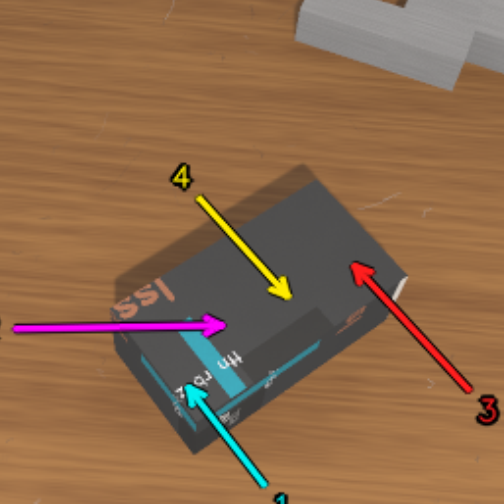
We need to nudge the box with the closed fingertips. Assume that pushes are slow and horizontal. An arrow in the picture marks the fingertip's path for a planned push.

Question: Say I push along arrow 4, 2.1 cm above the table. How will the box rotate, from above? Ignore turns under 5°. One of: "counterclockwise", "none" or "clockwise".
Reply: clockwise
